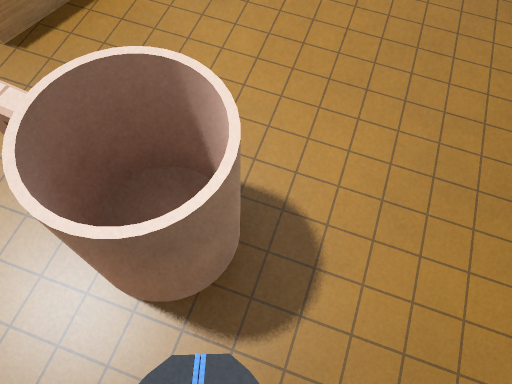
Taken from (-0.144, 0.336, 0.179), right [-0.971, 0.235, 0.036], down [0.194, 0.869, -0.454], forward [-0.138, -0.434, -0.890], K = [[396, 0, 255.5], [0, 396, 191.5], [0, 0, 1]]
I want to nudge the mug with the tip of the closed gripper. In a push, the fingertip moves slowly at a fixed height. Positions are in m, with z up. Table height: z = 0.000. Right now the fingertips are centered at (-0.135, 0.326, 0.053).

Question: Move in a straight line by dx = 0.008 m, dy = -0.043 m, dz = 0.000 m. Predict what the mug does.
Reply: It slides along with almost no turn.

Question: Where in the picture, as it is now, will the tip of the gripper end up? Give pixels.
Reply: (154, 233)

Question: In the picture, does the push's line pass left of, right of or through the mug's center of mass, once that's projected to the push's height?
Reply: Through it
